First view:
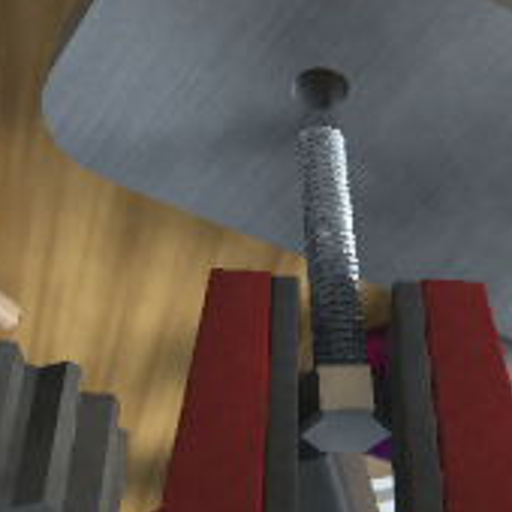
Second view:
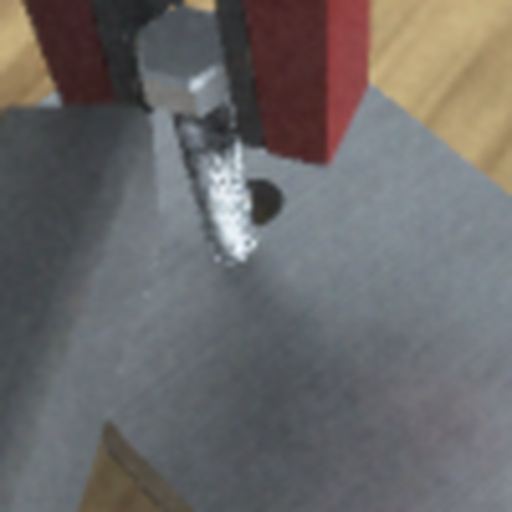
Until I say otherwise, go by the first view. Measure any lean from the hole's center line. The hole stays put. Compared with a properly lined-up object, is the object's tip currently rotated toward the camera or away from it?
The tip is rotated 6° toward the camera.
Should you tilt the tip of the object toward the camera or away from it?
away
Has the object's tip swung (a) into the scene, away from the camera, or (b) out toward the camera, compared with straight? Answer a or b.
b
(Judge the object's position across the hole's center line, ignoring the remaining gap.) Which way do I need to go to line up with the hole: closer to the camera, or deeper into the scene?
Closer to the camera.
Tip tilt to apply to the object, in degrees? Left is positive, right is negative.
-2°
